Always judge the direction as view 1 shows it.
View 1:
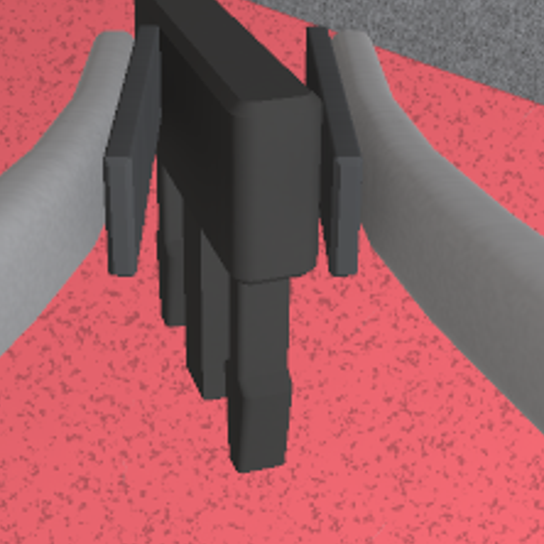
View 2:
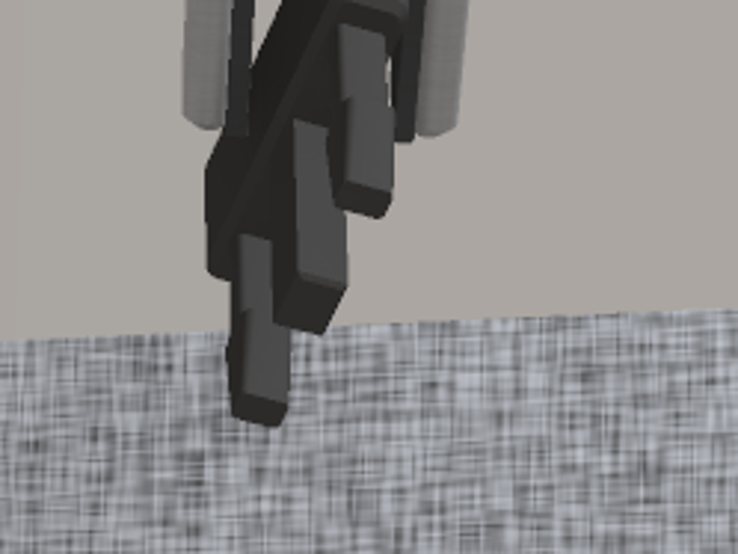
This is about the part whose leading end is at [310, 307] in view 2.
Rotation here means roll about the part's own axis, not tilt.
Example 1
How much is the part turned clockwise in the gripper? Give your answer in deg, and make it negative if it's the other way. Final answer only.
-17
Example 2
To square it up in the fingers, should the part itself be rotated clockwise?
Yes
